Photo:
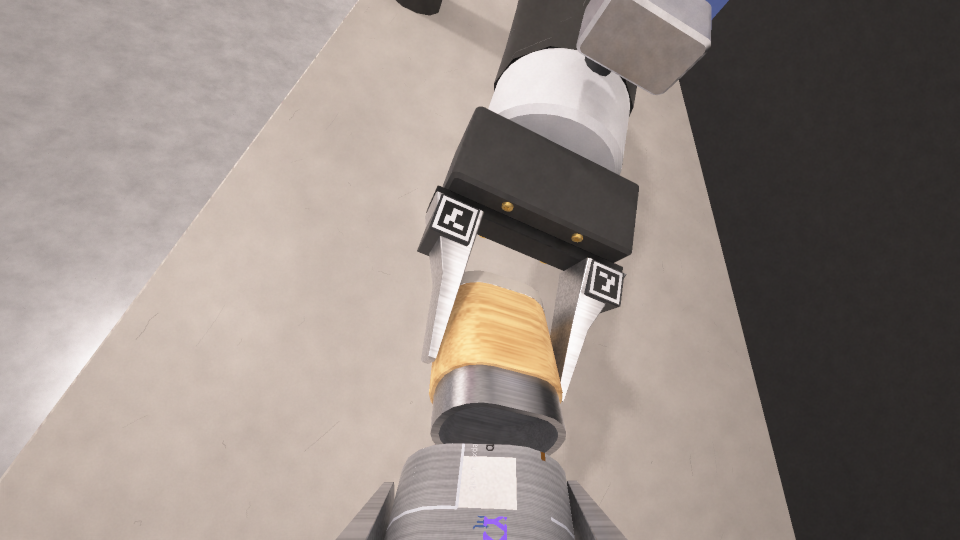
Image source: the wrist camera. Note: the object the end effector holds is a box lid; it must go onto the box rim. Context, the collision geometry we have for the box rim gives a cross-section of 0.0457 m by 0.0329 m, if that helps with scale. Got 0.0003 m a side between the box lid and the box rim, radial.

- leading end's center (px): (483, 482)
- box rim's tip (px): (498, 436)
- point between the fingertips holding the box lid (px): (480, 504)
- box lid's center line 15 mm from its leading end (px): (480, 536)
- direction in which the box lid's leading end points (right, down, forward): [0.06, -0.50, 0.87]
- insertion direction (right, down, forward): [-0.02, -0.59, 0.81]
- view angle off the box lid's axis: 59 degrees
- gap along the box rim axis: 13.8 mm
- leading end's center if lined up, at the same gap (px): (501, 479)
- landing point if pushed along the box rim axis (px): (482, 439)
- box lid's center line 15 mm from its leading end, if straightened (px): (485, 539)

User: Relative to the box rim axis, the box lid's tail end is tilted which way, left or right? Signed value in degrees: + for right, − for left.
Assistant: -4

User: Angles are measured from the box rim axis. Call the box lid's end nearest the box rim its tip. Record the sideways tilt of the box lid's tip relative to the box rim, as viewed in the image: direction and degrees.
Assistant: Right, 4°

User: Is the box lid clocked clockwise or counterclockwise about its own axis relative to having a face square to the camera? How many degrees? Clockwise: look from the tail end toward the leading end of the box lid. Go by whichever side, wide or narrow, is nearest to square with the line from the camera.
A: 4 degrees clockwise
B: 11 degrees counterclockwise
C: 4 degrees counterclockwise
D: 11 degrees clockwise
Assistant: C

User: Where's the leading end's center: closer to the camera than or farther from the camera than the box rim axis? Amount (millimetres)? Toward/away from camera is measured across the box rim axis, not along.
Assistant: farther, 1.3 mm

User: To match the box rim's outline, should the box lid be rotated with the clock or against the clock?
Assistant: with

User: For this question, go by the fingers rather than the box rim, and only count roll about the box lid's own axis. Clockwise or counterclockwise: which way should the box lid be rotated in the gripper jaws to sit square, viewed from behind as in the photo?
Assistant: Clockwise

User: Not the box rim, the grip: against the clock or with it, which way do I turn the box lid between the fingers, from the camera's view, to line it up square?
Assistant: with

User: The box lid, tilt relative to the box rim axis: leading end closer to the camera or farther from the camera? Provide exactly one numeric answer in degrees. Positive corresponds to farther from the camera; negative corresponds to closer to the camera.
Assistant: 7

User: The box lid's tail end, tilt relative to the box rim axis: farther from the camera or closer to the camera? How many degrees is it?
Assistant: closer, 7 degrees
